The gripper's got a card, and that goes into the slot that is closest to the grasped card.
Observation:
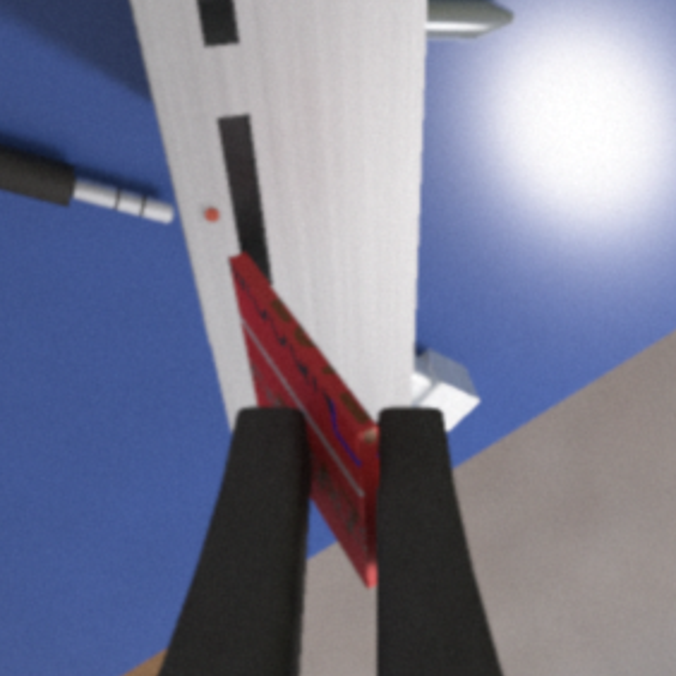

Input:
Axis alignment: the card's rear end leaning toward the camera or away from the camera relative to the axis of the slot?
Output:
toward
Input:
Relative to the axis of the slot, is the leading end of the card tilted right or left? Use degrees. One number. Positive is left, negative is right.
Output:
15
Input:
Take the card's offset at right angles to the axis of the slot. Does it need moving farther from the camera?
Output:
No.
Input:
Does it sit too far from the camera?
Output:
Yes.
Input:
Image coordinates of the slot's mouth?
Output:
(247, 209)
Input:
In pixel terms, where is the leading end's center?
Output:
(252, 340)
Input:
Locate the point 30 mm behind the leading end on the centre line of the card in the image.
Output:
(362, 503)
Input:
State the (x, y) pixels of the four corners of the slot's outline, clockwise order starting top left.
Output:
(216, 117), (249, 113), (273, 284), (245, 288)
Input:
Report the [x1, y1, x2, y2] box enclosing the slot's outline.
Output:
[216, 113, 273, 288]
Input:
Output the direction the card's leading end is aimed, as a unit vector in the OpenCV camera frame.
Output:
[-0.47, -0.65, 0.60]
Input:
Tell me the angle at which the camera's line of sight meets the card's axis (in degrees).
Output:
40°
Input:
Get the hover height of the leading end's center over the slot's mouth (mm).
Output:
22.1 mm
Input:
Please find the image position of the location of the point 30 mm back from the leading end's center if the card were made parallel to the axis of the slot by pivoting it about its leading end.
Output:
(290, 537)
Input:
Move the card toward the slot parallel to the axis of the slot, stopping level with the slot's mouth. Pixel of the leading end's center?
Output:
(232, 236)
